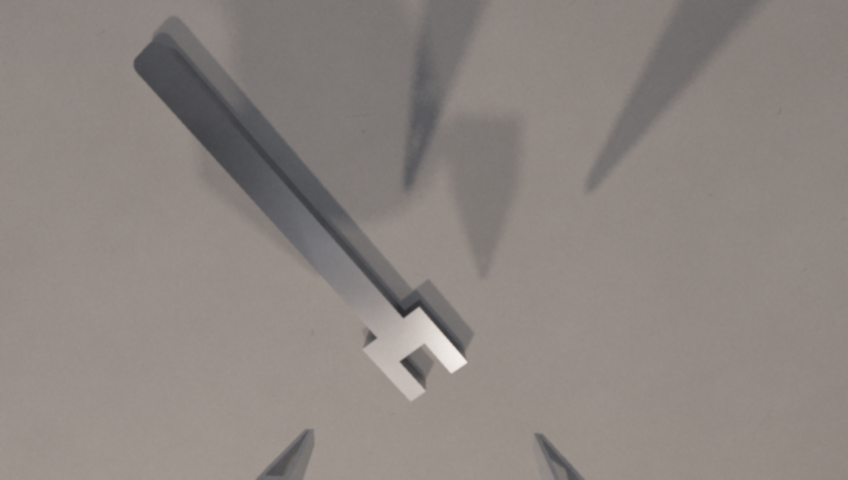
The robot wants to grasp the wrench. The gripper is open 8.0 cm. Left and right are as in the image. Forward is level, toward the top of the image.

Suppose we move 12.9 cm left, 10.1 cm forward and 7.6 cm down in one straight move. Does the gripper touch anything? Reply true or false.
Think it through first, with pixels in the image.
Path of the gripper's tip: (423, 438) to (171, 154)
Height above the table: 7.1 cm to -0.5 cm
After 14.5 cm, a finger hits the wrench at (296, 205).
Answer: true

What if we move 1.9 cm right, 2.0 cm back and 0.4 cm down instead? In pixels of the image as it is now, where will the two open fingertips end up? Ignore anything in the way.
(370, 474) and (576, 478)

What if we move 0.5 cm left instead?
(301, 436) and (520, 440)

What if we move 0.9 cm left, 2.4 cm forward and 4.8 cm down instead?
(321, 319) and (488, 322)

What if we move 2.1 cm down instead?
(329, 399) and (519, 403)

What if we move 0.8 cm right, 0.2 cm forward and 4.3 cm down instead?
(357, 366) and (525, 369)
